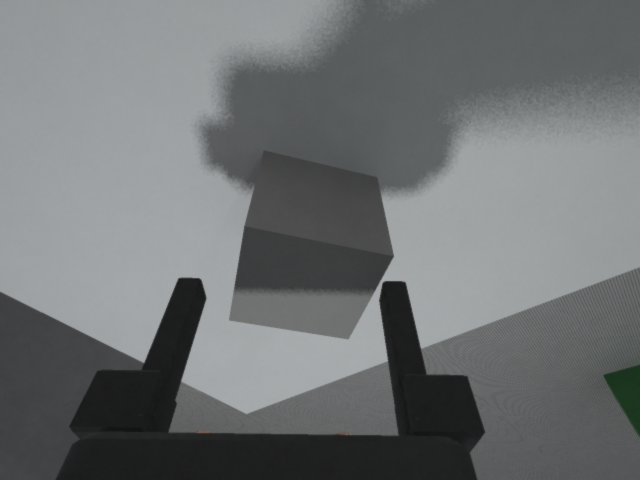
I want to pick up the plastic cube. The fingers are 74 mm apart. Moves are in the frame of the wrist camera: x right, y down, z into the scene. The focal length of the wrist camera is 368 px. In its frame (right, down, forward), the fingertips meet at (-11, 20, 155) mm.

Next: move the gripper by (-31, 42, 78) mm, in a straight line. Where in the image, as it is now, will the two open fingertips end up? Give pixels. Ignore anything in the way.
(194, 337) and (310, 339)

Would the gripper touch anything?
Yes

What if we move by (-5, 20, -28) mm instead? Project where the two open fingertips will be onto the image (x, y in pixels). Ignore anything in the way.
(166, 356) and (380, 359)
